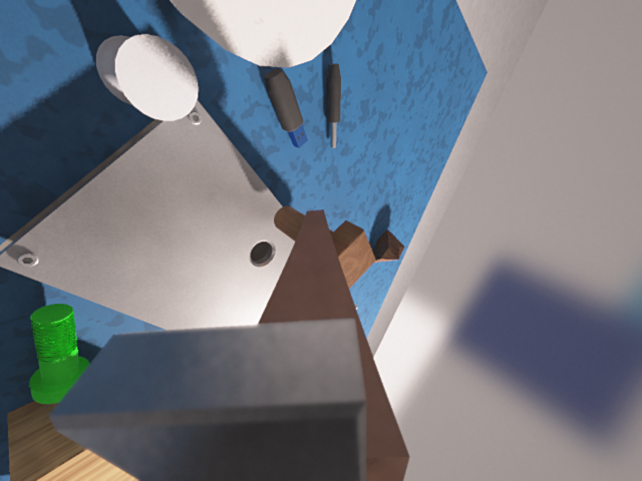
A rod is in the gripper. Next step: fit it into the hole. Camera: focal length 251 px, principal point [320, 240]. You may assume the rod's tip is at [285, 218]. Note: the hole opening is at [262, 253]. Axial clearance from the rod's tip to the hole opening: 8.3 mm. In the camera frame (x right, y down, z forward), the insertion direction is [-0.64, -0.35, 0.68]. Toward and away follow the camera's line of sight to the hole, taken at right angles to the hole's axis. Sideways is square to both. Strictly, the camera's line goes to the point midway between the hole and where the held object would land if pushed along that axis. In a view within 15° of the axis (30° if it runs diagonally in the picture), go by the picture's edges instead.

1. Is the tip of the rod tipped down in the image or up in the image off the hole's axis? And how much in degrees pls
3.6° up
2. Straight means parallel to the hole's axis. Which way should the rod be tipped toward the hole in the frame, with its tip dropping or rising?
dropping
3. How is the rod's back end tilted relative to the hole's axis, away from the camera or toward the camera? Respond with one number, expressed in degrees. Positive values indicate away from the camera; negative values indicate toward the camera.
-0.5
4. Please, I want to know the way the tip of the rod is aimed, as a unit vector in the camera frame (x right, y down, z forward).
[-0.60, -0.40, 0.69]
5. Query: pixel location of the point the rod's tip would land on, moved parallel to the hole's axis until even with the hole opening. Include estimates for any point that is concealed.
[277, 214]
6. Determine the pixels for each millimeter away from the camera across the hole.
1.4
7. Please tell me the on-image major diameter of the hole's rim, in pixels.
25
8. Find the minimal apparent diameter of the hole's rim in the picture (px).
19
